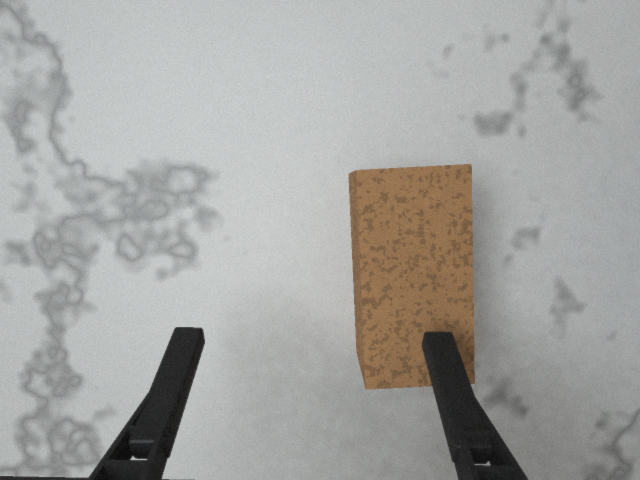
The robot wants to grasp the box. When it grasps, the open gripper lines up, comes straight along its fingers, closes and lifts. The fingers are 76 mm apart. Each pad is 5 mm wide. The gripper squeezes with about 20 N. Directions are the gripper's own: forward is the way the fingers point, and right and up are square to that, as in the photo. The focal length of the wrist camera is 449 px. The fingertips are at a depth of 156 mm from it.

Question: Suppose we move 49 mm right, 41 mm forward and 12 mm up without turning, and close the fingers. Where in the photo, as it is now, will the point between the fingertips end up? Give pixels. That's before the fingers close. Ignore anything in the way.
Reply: (434, 248)

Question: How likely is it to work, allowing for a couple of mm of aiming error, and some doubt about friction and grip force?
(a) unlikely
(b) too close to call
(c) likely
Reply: c

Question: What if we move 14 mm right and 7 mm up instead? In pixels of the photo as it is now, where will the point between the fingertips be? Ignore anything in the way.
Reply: (356, 322)

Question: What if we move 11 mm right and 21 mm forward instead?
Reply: (343, 299)
